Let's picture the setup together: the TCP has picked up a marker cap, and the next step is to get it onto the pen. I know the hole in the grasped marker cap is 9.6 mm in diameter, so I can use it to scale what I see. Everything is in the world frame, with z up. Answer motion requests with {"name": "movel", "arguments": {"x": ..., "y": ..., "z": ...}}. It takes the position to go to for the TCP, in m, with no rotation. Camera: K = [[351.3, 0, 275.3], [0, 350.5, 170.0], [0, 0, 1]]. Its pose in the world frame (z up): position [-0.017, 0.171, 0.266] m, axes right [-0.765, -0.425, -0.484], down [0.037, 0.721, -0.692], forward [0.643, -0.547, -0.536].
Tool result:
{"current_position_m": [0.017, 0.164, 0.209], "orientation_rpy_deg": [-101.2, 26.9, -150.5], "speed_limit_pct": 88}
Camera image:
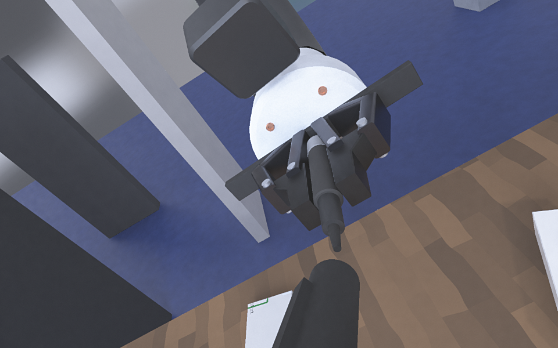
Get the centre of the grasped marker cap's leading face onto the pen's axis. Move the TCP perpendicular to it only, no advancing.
{"name": "movel", "arguments": {"x": 0.017, "y": 0.165, "z": 0.199}}
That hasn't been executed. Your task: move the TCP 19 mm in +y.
{"name": "movel", "arguments": {"x": 0.017, "y": 0.183, "z": 0.209}}
